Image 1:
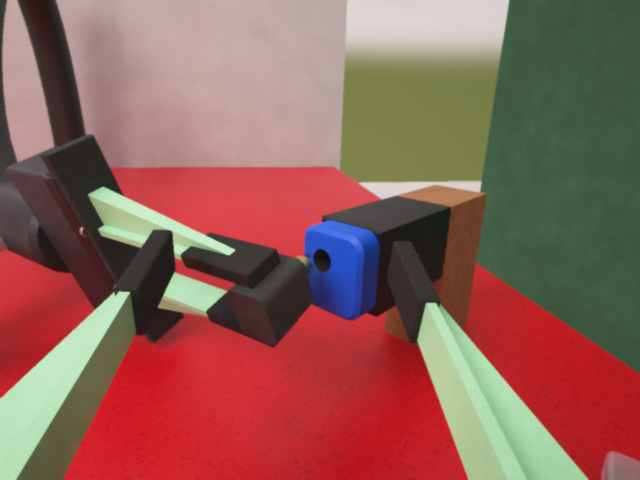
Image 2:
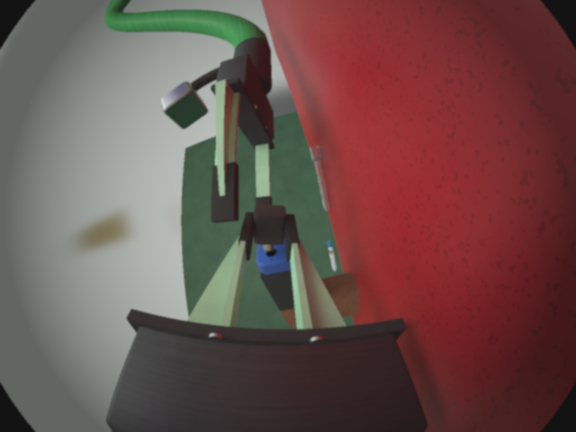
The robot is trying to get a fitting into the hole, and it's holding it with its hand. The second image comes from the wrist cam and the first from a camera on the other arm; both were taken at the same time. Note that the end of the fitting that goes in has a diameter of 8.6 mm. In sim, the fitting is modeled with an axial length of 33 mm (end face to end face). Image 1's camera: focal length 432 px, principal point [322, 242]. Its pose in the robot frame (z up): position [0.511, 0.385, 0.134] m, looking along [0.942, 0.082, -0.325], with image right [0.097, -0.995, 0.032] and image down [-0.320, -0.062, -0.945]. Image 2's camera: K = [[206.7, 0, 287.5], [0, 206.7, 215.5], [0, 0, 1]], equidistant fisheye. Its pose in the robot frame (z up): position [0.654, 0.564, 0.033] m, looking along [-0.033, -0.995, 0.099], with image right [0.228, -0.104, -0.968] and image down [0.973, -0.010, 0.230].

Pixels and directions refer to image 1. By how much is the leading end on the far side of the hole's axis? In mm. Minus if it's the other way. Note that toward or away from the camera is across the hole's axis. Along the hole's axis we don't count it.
2
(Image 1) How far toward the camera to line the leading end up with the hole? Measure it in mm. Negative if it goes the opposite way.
2
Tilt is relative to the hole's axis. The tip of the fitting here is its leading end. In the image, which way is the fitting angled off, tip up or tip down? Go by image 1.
Tip up
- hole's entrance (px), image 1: [322, 260]
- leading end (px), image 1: [304, 264]
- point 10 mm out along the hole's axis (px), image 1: [305, 267]
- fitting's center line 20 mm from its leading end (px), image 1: [274, 295]
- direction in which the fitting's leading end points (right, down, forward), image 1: [0.54, -0.55, 0.64]
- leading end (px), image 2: [268, 247]
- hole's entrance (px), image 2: [271, 252]
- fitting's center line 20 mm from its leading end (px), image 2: [269, 225]
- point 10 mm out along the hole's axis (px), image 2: [267, 243]
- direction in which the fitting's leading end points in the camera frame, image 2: [-0.08, 0.89, 0.46]
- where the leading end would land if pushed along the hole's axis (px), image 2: [271, 254]
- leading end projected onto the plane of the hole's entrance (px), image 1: [317, 259]
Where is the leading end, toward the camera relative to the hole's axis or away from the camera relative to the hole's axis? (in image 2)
toward
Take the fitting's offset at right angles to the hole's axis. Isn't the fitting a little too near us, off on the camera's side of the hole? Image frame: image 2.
Yes
